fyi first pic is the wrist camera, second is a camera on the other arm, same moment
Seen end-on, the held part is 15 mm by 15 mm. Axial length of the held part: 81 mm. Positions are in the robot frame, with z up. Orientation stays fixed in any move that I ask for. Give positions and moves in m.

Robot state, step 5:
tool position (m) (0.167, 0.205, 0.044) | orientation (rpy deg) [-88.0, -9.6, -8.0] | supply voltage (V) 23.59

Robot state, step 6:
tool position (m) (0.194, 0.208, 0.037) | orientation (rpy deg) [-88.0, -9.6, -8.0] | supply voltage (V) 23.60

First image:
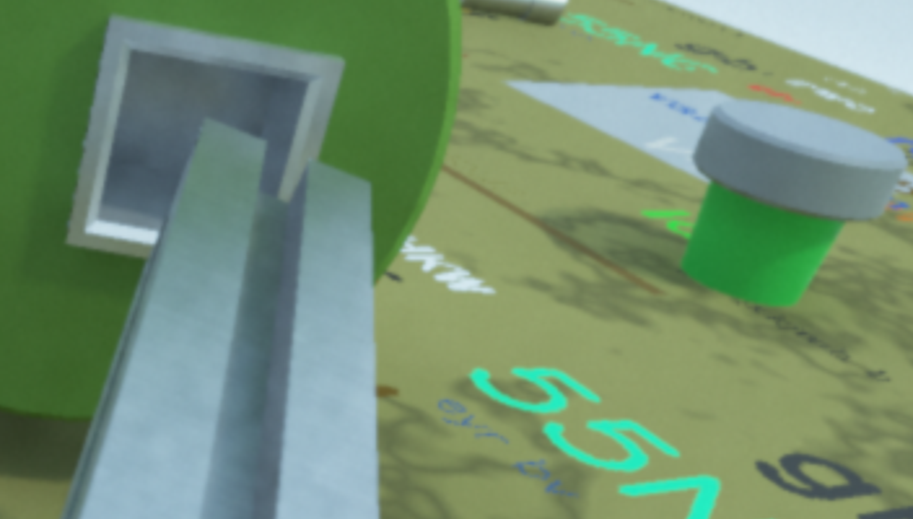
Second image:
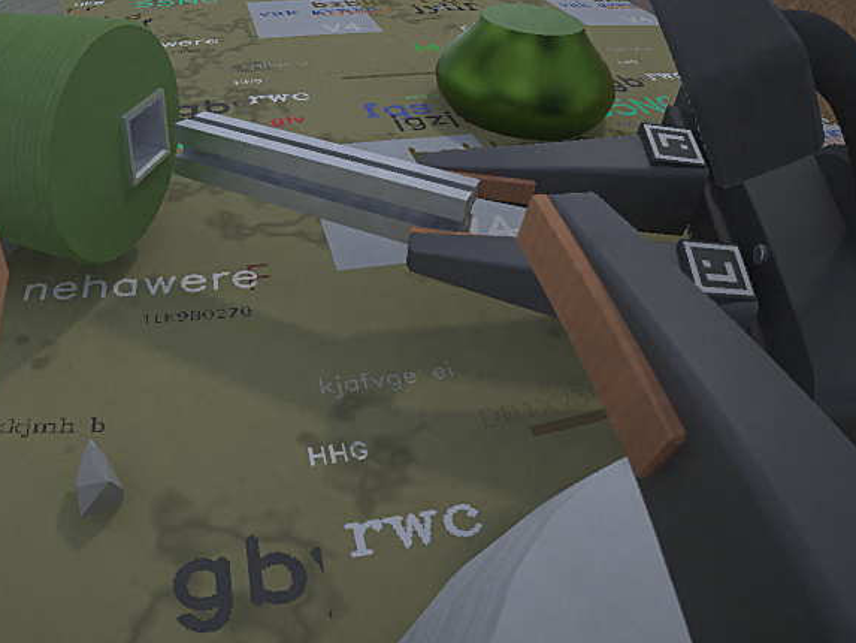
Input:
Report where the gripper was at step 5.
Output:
(0.167, 0.205, 0.044)

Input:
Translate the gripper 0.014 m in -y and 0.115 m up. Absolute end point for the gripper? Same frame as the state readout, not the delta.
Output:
(0.194, 0.194, 0.152)
